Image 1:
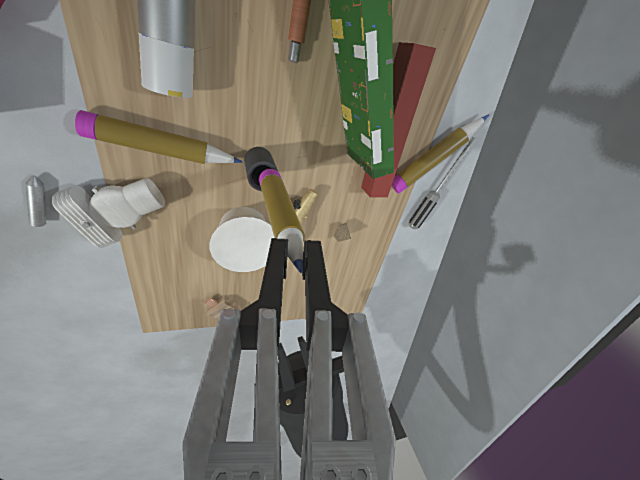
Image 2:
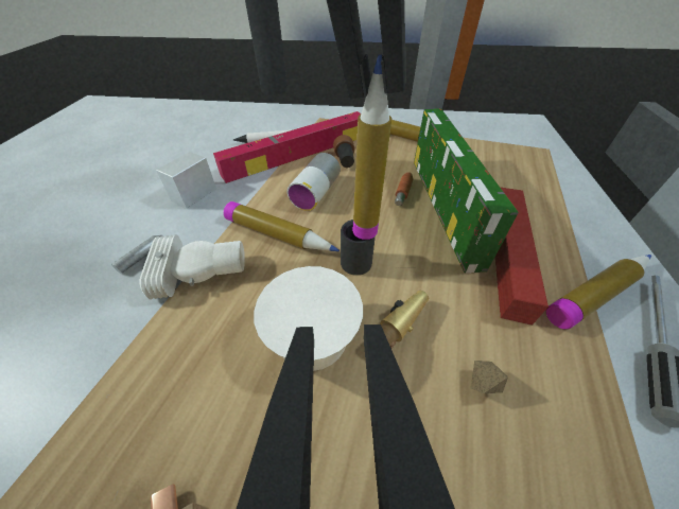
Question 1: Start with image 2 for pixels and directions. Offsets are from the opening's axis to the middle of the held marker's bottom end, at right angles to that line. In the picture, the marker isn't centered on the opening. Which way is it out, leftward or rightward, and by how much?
Rightward, 5.4 mm
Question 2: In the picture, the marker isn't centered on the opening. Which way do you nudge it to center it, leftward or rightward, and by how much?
Leftward, 5.4 mm
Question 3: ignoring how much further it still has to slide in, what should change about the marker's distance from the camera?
make it farther
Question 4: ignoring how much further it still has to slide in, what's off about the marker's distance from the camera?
it's too close
